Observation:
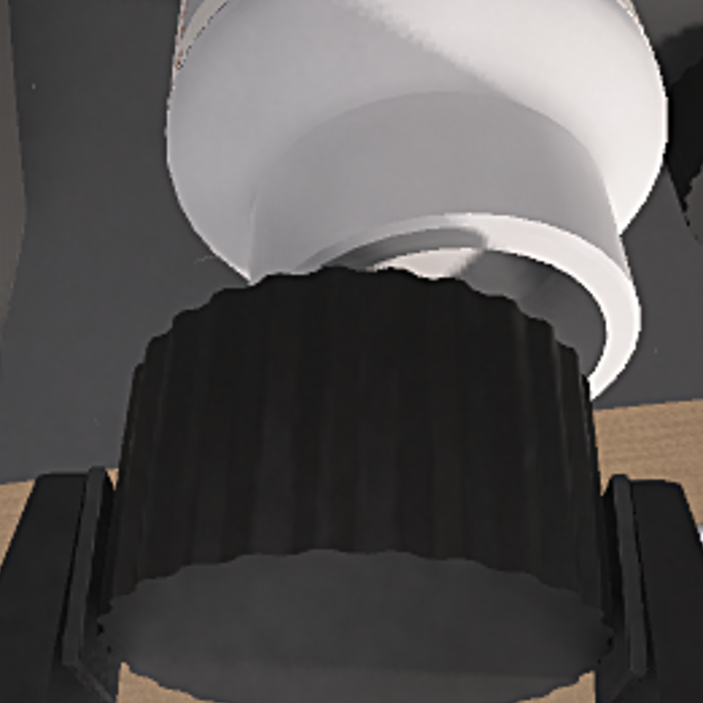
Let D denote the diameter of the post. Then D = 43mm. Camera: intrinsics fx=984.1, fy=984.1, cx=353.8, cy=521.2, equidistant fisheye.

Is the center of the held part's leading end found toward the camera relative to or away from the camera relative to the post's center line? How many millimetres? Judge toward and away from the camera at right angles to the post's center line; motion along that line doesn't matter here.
Toward, 1.5 mm
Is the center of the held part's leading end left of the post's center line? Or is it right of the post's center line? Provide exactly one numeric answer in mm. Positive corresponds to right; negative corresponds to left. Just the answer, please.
-9.7
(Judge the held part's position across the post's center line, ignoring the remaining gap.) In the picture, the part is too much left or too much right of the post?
Too much left
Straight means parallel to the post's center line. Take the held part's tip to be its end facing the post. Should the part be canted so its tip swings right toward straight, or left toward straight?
Left
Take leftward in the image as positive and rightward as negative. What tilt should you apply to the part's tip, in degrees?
4°
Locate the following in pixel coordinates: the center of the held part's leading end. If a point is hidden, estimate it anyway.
(360, 416)
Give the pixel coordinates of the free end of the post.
(447, 356)
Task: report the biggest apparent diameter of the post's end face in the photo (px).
378 px
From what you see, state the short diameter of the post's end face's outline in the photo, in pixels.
222 px
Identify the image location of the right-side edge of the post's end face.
(632, 342)
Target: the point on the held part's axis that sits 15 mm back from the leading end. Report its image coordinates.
(357, 548)
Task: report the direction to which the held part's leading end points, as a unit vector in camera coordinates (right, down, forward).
[0.02, -0.90, 0.44]
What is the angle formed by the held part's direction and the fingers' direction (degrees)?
0 degrees
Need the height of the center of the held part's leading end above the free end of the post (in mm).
7.6 mm
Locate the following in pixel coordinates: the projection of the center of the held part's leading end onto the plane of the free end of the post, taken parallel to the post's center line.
(356, 357)
